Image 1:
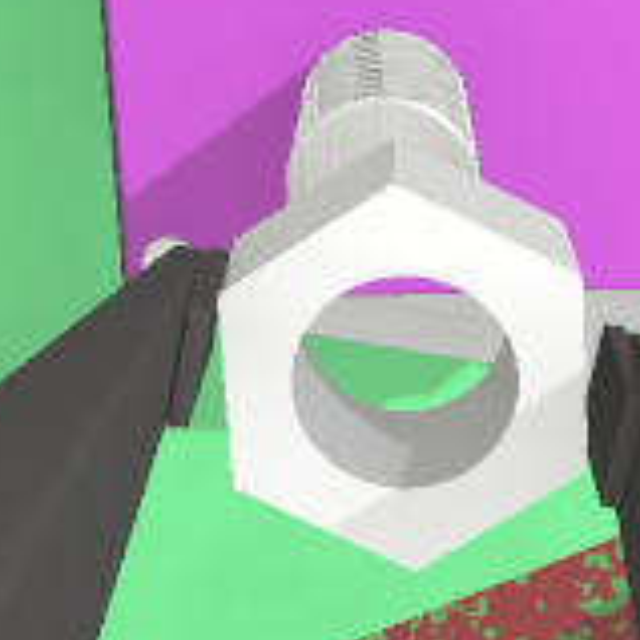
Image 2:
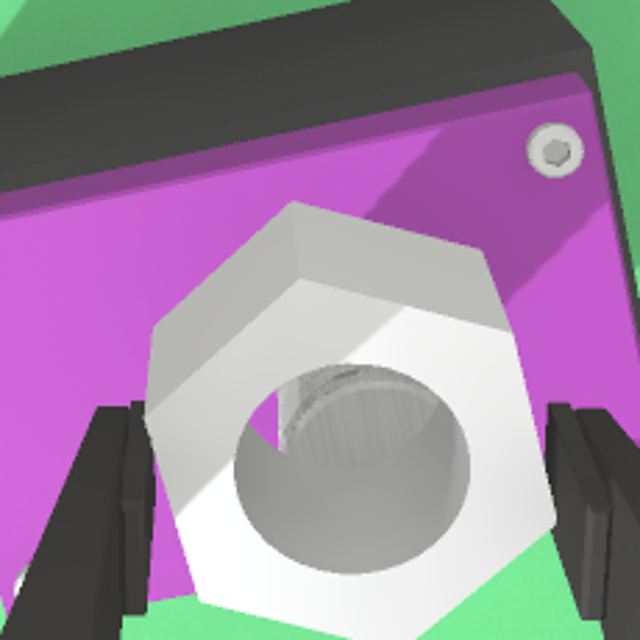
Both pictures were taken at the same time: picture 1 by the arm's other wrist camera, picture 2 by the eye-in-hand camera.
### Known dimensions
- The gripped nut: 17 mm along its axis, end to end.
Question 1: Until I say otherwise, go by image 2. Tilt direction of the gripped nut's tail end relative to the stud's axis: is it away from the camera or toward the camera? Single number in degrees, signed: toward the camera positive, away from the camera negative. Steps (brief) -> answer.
If it were straight, the gripped nut would be seen about 26° from end-on
It's seen about 29° from end-on
Its tail end leans 29 - 26 = 3° away from the camera, so its leading end points toward the camera
Answer: -3

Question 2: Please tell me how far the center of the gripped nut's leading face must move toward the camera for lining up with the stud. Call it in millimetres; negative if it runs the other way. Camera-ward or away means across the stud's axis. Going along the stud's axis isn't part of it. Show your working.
Image 2: leading end at (338, 373), stud at (380, 473)
Image 1: leading end at (404, 317), stud at (384, 191)
Let g be the gap along the axis, d the offset away from image 2's camera, and s the offset to the right in image 2
s ≈ -2.6 mm
In image 2 it looks -9.6 mm out along the axis: 0.49 g + 0.87 d + 0.01 s = -9.6
In image 1 it looks 12.5 mm out along the axis: 0.32 g - 0.95 d - 0.03 s = 12.5
Solving: g = 2.3 mm, d = -12.3 mm
Answer: -12.3

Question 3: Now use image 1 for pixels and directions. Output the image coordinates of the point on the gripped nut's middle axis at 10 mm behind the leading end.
(404, 354)

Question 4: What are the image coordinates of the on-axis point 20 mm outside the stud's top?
(382, 264)

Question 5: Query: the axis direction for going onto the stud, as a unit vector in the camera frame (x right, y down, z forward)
[0.01, -0.28, 0.96]

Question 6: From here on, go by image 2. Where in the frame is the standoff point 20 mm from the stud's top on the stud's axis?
(399, 591)

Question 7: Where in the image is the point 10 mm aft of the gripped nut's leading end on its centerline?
(346, 427)

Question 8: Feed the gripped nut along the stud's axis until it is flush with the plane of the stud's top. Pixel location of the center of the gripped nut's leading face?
(337, 362)

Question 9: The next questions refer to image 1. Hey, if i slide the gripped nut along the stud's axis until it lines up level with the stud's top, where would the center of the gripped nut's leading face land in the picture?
(404, 307)

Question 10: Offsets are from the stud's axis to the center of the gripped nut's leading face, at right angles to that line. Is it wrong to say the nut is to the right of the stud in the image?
No

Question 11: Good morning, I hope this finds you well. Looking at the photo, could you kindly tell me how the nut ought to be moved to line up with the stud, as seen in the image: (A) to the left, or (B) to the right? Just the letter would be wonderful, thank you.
A
